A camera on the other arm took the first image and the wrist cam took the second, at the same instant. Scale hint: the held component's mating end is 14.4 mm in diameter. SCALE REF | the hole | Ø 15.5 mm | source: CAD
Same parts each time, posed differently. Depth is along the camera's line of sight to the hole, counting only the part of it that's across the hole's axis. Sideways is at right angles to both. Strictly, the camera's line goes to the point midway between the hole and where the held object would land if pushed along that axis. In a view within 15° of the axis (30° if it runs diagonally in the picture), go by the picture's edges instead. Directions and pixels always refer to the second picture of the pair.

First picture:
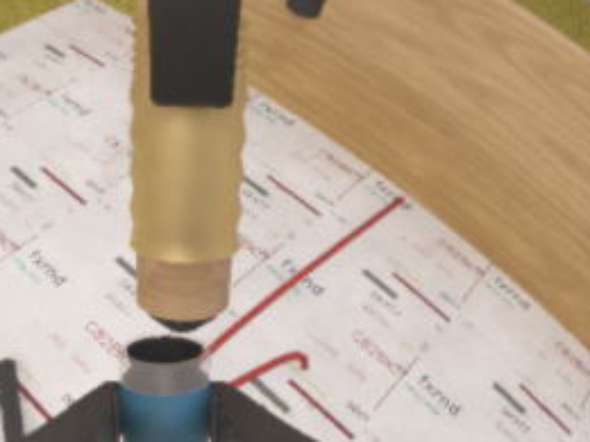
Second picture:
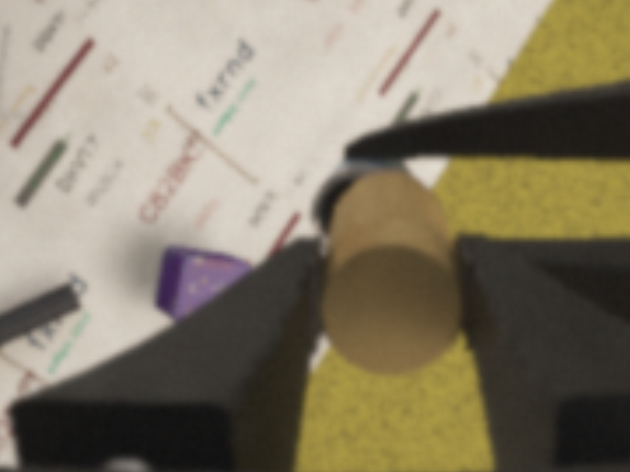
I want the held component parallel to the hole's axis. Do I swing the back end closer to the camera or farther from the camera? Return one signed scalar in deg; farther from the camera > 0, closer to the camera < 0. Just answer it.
5
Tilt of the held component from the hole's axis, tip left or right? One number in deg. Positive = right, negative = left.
-6
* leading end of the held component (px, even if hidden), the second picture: (389, 209)
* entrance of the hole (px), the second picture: (357, 216)
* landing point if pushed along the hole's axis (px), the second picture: (394, 199)
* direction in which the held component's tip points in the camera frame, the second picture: [-0.01, -0.22, 0.98]

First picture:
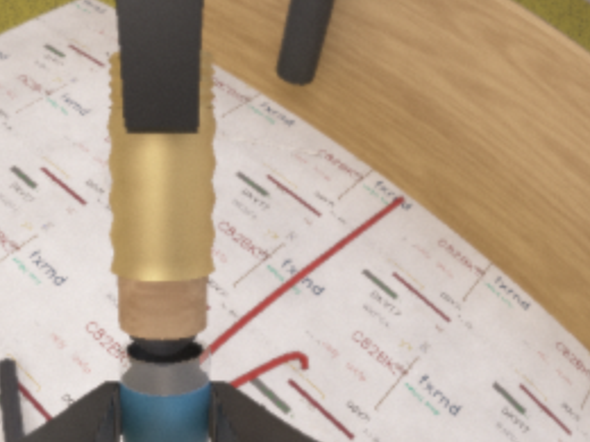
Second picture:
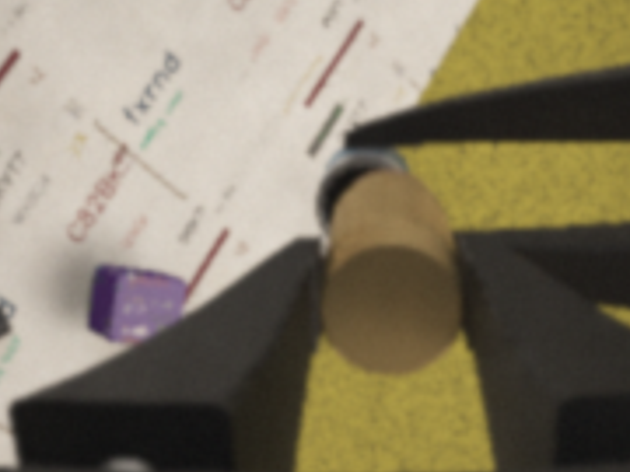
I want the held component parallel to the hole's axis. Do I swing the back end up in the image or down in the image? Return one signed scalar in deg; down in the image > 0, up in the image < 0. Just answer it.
0
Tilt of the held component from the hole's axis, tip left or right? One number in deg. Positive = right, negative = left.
0
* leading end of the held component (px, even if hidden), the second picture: (389, 209)
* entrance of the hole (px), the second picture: (364, 207)
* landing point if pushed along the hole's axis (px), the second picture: (389, 207)
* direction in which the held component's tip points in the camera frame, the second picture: [-0.01, -0.22, 0.98]

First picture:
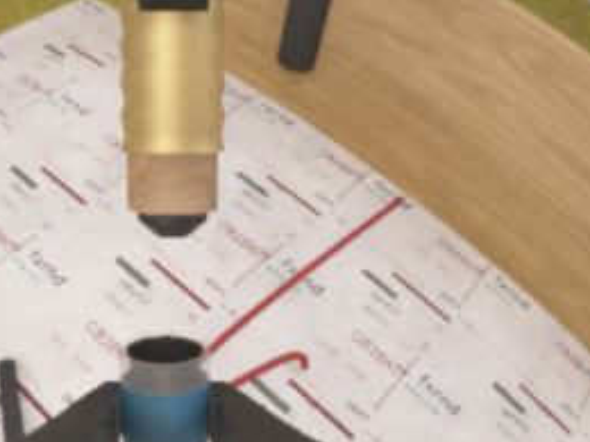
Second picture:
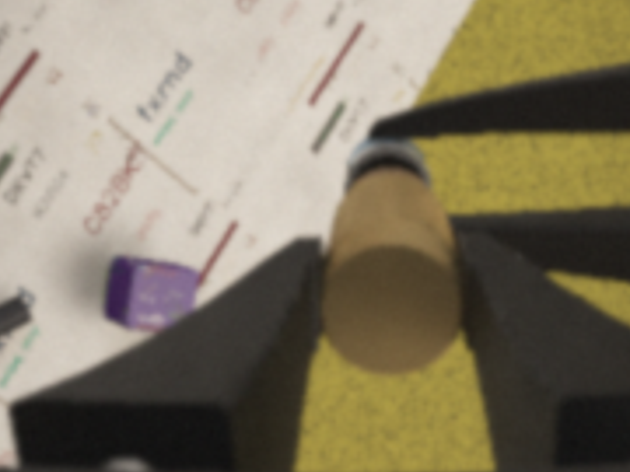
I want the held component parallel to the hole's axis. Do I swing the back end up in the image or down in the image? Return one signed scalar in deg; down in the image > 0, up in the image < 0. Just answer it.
0
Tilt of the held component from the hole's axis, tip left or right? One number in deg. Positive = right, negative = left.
1
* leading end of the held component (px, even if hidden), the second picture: (389, 209)
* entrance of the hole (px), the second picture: (387, 191)
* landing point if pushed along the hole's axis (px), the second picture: (387, 183)
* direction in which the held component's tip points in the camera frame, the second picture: [-0.01, -0.22, 0.98]
